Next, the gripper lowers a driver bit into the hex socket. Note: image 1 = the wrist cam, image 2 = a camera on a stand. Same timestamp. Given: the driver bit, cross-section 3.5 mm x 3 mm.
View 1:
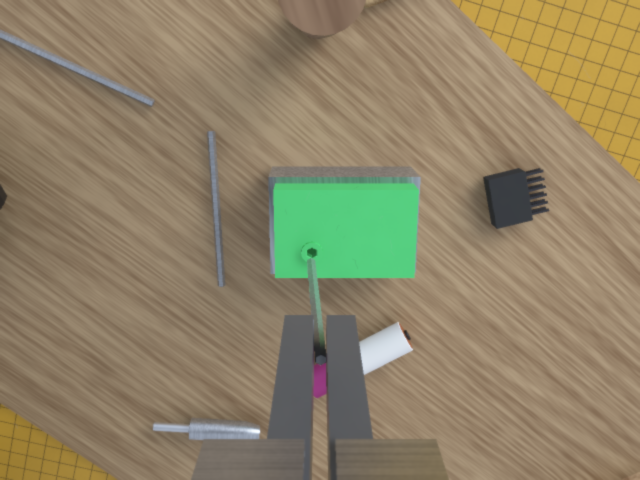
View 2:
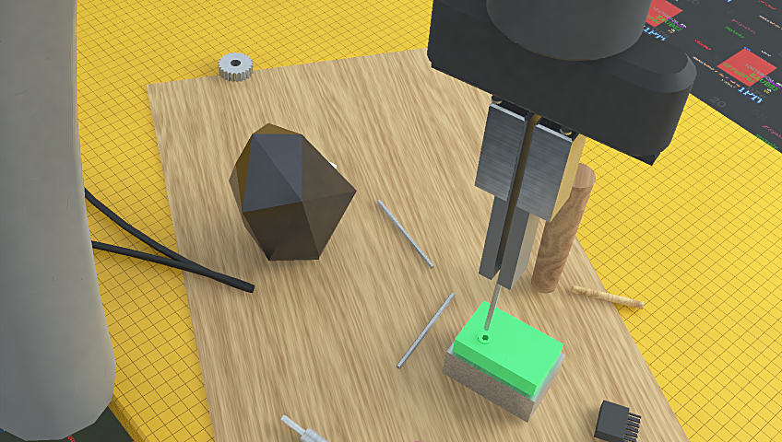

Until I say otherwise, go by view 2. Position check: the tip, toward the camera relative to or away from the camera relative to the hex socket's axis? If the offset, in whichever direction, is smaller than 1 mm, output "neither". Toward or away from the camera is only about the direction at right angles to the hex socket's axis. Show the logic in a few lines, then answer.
View 2: tip at (486, 328), hex socket at (485, 337)
View 1: tip at (311, 261), hex socket at (311, 253)
Let g be the gap along the axis, d the offset away from view 2's camera, and s the offset to the right in view 2
s ≈ -0.5 mm
In view 2 it looks 5.1 mm out along the axis: 0.59 g + 0.81 d = 5.1
In view 1 it looks 3.3 mm out along the axis: 0.31 g - 0.91 d - 0.29 s = 3.3
Solving: g = 9.1 mm, d = -0.4 mm
Answer: neither

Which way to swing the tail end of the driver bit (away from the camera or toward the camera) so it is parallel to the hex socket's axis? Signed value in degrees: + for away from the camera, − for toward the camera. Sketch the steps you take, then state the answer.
If it were straight, the driver bit would be seen about 37° from end-on
It's seen about 33° from end-on
Its tail end leans 37 - 33 = 4° toward the camera, so its tip points away from the camera
Answer: +4

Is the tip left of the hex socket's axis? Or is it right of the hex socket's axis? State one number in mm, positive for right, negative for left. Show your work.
Tip at (486, 328), hex socket at (485, 337)
Gap along the axis ≈ 9.1 mm
Pushed straight in, it lands at (484, 337)
Its miss has a component of 0.8 px left
Scale that way ≈ 1.71 px/mm
Offset = 0.8 / 1.71 = 0.5 mm
Answer: -0.5

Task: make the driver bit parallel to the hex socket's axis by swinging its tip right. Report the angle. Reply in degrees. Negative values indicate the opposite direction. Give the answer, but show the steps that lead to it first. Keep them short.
Tip at (486, 328)
30 mm back along its center line: (494, 300)
If it were straight, that would be at (494, 297)
The difference has a component of 1.0 px right
At about 1.81 px/mm, that's 1.0 / 1.81 = 0.6 mm
Its tail end leans asin(0.6 / 30) = 1° that way, so its tip points left
Answer: +1

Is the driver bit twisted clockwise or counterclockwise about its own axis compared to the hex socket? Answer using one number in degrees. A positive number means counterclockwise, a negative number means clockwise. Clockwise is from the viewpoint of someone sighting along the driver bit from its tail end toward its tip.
0

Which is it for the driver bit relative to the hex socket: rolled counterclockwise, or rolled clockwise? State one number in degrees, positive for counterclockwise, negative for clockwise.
0
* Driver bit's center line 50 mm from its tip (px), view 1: (317, 325)
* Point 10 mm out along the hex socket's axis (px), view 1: (312, 261)
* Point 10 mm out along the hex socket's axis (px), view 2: (487, 327)
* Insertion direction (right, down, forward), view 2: [-0.07, 0.67, 0.74]
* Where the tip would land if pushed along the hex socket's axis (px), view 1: (310, 254)

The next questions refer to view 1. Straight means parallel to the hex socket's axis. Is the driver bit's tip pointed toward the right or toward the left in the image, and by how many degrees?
Toward the left, 2°

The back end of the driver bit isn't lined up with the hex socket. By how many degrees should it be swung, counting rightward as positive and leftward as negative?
-2°

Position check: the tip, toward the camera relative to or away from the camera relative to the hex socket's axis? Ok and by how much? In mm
Away, 0.5 mm
